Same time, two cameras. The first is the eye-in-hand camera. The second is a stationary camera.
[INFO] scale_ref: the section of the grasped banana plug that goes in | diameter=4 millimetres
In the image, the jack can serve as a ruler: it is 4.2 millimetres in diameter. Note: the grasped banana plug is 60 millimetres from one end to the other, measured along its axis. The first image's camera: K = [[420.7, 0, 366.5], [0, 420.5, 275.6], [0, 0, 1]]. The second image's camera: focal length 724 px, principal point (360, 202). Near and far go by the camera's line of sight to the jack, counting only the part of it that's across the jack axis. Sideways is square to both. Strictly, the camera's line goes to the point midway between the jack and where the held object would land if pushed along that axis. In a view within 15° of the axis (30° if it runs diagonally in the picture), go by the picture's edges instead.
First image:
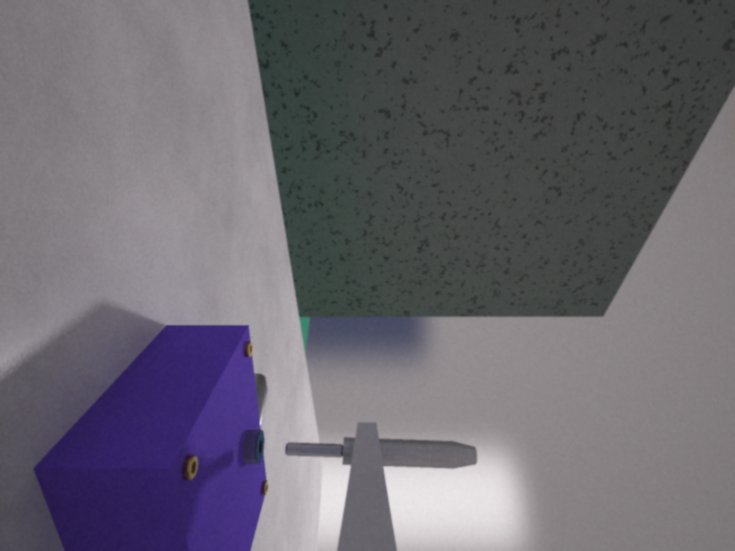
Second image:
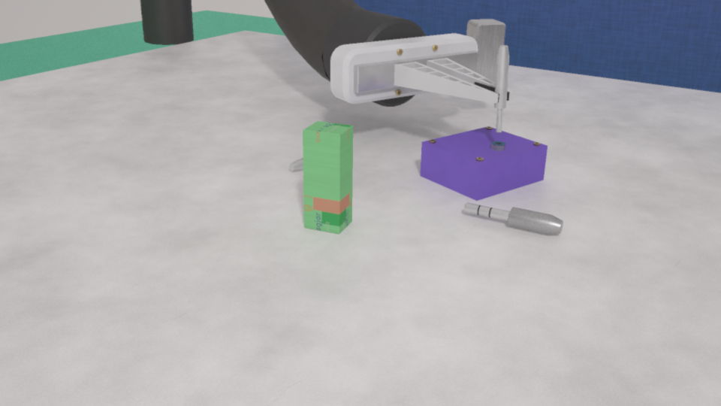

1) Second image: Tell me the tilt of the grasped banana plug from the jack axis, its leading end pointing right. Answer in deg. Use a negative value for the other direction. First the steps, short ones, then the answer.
Leading end at (498, 132)
50 mm back along its center line: (502, 60)
If it were straight, that would be at (505, 60)
The difference has a component of 2.4 px left
At about 1.53 px/mm, that's 2.4 / 1.53 = 1.6 mm
Its back end leans asin(1.6 / 50) = 2° that way, so its leading end points right
=> 2
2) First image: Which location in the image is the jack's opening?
(260, 446)
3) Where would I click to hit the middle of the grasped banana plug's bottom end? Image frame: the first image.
(285, 448)
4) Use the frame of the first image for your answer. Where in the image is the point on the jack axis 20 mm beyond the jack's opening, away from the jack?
(324, 446)
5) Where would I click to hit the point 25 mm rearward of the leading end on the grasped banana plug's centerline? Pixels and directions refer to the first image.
(365, 451)
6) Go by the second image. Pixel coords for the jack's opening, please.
(498, 143)
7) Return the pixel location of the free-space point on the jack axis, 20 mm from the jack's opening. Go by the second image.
(501, 115)
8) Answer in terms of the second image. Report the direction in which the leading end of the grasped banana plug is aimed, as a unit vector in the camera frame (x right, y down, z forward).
[0.02, 0.91, 0.41]
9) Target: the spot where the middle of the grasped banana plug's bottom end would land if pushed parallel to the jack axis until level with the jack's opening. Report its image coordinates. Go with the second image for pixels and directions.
(497, 143)
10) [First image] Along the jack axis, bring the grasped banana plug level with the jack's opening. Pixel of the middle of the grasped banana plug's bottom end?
(260, 448)
